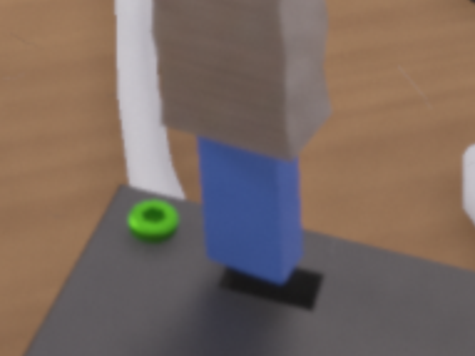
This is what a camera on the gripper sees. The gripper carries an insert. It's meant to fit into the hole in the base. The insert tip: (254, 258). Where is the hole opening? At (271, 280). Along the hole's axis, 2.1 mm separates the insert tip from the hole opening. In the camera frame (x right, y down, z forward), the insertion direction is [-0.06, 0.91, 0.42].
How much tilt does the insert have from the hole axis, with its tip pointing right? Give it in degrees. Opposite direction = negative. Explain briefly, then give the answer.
Tip at (254, 258)
20 mm back along its center line: (243, 74)
If it were straight, that would be at (271, 79)
The difference has a component of 28.6 px left
At about 11.54 px/mm, that's 28.6 / 11.54 = 2.5 mm
Its tail end leans asin(2.5 / 20) = 7° that way, so its tip points right
Answer: 7
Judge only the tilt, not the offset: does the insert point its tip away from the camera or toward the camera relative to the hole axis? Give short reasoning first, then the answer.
Tip at (254, 258)
20 mm back along its center line: (243, 74)
If it were straight, that would be at (271, 79)
The difference has a component of 3.7 px away from the camera
At about 6.68 px/mm, that's 3.7 / 6.68 = 0.6 mm
Its tail end leans asin(0.6 / 20) = 2° that way, so its tip points toward the camera
Answer: Toward
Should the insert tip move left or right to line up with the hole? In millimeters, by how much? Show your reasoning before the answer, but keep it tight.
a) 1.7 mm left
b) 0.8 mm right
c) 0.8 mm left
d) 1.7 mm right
Tip at (254, 258), hole at (271, 280)
Gap along the axis ≈ 2.1 mm
Pushed straight in, it lands at (253, 276)
Its miss has a component of 18.6 px left
Scale that way ≈ 10.73 px/mm
Offset = 18.6 / 10.73 = 1.7 mm
Answer: d
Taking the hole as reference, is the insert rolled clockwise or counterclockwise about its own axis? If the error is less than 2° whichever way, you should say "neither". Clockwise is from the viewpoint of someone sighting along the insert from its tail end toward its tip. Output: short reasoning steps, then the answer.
Across its tip, its midline runs from (219, 246) to (291, 270)
Matched to the hole, that would run from (215, 252) to (294, 264)
So it's rolled about 13° clockwise
Answer: Clockwise
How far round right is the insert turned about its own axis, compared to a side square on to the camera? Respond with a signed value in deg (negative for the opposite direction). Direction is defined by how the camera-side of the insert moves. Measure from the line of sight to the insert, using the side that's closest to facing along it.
-31
